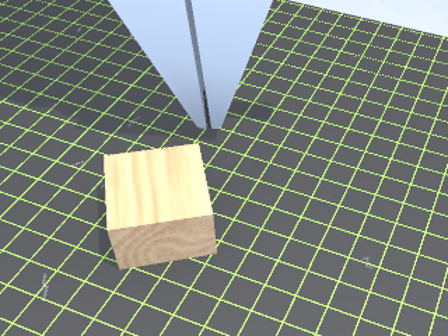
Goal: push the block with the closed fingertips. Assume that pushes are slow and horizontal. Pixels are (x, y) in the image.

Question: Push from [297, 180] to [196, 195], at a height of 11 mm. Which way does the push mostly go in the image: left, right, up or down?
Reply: left

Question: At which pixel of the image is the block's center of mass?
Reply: [160, 204]

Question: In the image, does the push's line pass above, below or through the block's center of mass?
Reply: Through it

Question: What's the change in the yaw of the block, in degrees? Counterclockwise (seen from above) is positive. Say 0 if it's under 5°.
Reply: 0
